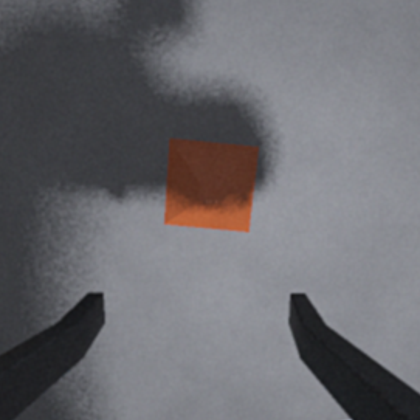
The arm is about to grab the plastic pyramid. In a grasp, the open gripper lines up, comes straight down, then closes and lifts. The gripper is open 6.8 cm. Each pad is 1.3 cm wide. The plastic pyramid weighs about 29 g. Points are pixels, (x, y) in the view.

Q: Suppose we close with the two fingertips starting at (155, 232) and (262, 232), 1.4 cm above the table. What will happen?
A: The fingers miss it, and close on air.
